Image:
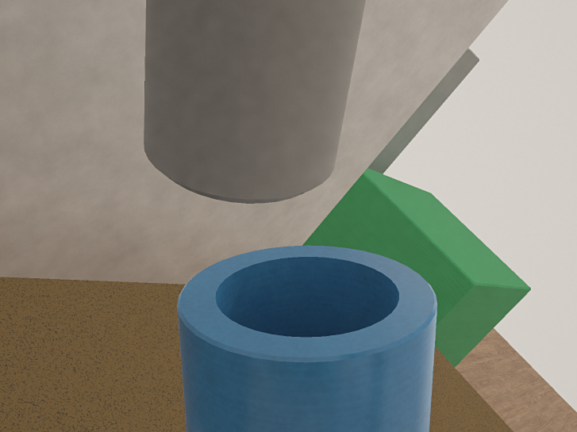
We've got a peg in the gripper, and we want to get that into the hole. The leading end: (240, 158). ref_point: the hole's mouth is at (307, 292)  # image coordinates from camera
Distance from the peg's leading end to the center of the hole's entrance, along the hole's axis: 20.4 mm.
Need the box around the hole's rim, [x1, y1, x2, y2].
[215, 257, 399, 336]
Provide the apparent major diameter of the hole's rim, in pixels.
184 px
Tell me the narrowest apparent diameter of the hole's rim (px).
80 px
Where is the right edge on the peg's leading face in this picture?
(320, 167)
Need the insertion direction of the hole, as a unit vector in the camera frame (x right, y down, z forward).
[0.00, 0.94, 0.34]
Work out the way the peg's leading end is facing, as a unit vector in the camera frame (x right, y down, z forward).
[-0.15, 0.83, 0.54]
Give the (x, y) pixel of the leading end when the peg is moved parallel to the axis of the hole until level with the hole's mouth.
(246, 316)
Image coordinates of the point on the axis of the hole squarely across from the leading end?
(306, 144)
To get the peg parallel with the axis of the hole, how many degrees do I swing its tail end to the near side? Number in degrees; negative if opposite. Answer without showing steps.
-14
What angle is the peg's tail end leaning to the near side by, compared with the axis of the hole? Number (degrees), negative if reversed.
14
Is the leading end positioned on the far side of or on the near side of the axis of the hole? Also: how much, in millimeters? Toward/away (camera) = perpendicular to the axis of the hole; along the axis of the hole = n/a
Near side, 6.6 mm
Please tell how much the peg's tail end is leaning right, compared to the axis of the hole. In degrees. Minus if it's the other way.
8
